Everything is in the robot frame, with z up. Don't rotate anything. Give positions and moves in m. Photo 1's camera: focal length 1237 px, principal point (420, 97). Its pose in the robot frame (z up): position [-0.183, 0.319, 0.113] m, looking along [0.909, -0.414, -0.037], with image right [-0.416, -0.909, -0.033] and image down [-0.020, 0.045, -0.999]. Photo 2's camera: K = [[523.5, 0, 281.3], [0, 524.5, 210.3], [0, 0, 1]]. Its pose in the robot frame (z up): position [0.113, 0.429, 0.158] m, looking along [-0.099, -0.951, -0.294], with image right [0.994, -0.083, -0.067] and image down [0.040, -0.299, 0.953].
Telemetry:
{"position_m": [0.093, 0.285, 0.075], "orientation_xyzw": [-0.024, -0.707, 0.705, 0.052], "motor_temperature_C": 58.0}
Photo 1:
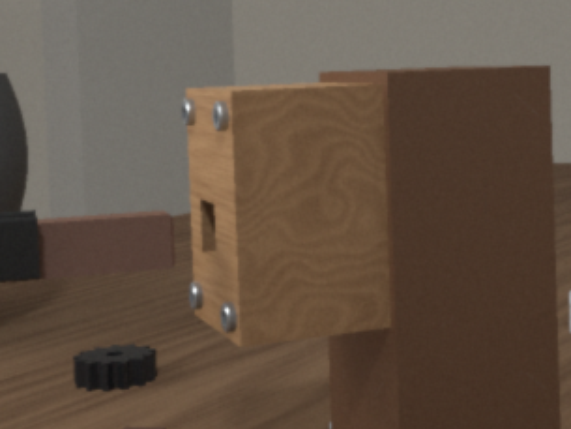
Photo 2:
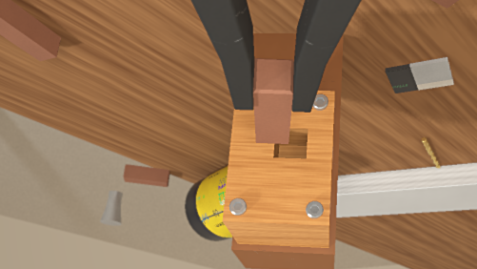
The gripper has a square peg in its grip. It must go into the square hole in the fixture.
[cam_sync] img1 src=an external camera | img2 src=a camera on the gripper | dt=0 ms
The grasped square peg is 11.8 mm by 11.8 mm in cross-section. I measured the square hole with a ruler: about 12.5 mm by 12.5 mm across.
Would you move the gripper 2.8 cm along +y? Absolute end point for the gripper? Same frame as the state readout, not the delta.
[0.093, 0.313, 0.075]
